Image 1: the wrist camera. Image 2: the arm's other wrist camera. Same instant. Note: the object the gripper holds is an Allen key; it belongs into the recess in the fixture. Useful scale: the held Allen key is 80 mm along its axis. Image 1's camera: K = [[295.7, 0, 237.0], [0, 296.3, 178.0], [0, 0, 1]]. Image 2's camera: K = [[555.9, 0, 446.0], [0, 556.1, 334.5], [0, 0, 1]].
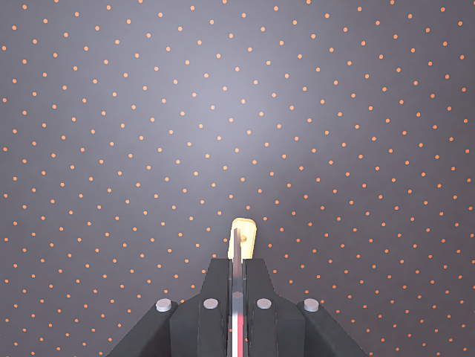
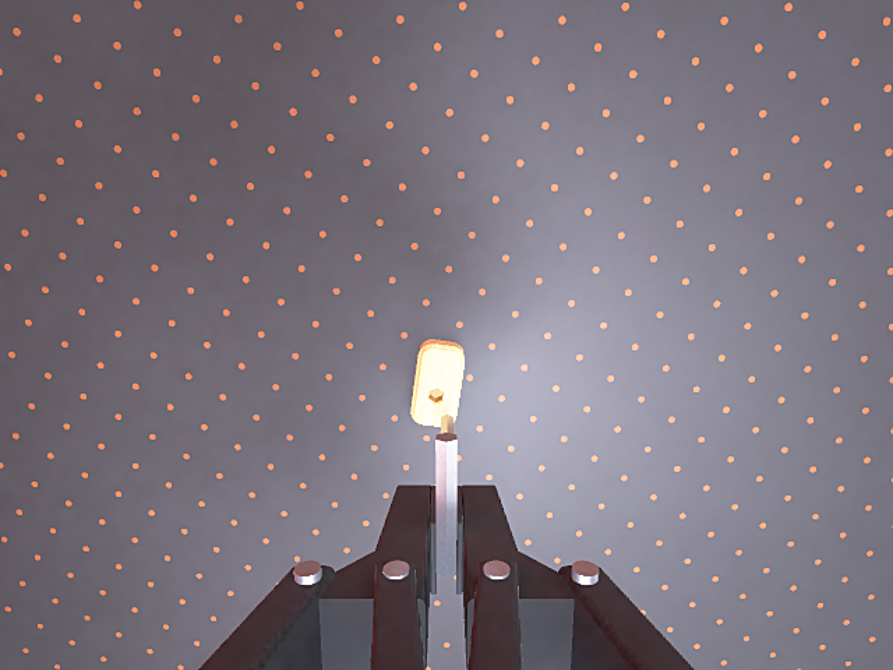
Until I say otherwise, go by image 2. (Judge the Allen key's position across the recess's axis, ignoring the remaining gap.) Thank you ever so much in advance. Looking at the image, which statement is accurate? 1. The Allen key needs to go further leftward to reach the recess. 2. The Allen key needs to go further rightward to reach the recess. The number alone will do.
1
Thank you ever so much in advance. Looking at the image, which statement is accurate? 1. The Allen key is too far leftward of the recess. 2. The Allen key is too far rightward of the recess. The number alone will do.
2
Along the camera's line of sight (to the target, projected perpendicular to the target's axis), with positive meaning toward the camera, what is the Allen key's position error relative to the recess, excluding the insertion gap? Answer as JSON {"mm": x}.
{"mm": -7.2}
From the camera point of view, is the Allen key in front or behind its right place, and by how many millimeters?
Behind, 7.2 mm
